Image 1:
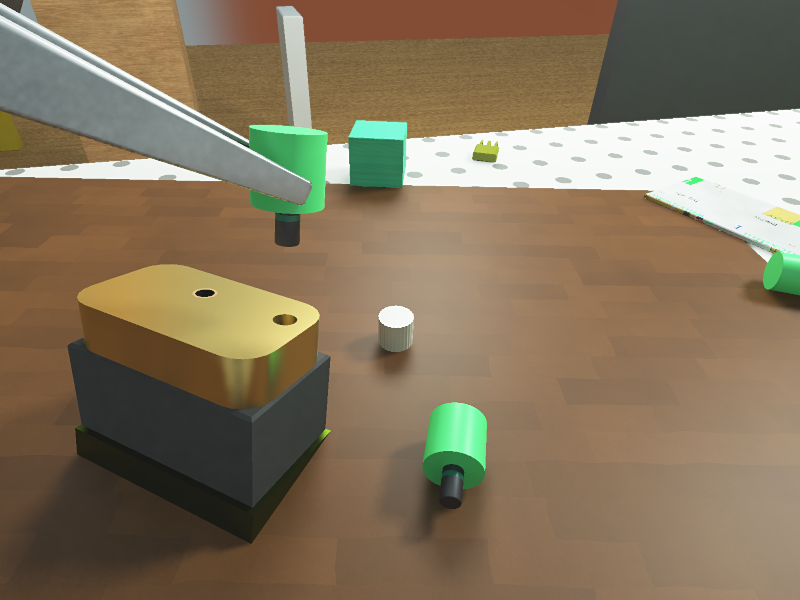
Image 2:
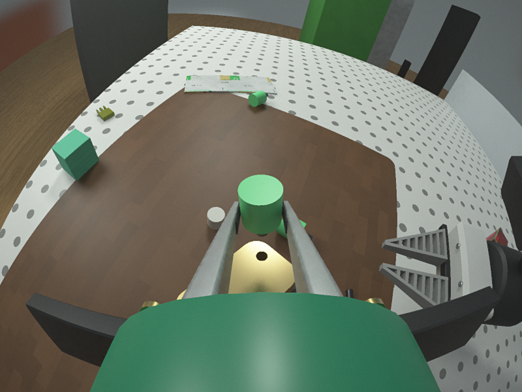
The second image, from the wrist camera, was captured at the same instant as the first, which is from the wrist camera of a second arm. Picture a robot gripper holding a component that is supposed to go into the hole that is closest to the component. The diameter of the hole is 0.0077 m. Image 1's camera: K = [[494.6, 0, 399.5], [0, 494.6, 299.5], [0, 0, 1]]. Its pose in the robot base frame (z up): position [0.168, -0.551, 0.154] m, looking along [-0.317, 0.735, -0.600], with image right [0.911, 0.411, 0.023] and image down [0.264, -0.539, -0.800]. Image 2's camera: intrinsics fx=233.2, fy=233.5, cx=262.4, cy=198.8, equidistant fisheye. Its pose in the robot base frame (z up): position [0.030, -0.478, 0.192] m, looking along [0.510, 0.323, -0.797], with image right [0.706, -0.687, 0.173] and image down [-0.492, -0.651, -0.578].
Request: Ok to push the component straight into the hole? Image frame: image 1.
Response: Yes. It's lined up and straight, so guide it straight in.
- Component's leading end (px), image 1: (287, 243)
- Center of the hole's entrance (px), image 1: (285, 319)
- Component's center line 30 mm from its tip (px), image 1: (288, 138)
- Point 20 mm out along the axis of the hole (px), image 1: (286, 261)
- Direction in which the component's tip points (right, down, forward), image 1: [-0.10, 0.91, 0.39]
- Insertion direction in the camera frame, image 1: [-0.12, 0.90, 0.41]
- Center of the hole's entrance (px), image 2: (261, 256)
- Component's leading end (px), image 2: (262, 231)
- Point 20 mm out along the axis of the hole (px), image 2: (262, 237)
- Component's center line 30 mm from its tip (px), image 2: (260, 192)
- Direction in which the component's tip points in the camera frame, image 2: [0.02, 0.71, 0.70]
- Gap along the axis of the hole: 25.6 mm
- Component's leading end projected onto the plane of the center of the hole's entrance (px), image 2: (261, 255)
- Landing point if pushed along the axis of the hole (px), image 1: (285, 319)
